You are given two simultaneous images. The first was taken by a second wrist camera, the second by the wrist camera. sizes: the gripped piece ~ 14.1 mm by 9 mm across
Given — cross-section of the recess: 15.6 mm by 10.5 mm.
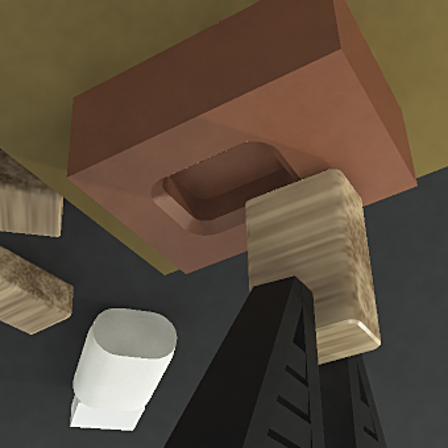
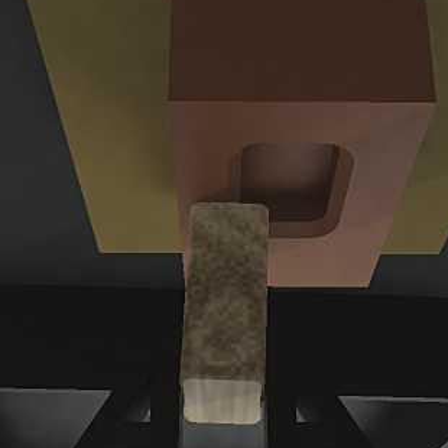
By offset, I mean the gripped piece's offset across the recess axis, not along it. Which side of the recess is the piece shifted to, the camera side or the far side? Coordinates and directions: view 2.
The far side, 7.5 mm.

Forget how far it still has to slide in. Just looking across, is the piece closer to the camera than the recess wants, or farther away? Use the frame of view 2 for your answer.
farther away

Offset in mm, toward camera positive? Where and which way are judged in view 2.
-7.5 mm

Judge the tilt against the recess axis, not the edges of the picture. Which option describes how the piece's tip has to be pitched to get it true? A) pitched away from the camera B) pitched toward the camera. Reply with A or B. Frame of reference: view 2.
B

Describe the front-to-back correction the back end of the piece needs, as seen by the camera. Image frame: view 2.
Leaning away from the camera

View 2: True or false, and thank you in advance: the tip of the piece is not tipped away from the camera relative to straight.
False

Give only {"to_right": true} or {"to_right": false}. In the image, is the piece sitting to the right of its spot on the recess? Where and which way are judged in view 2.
{"to_right": false}

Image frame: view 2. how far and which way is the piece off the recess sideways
6.8 mm left

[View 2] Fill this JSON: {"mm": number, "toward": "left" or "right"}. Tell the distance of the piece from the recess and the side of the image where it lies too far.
{"mm": 6.8, "toward": "left"}

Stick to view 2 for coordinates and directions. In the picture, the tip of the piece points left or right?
right

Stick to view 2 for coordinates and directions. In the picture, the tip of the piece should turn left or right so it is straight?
left

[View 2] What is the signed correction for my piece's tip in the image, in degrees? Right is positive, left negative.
-2°
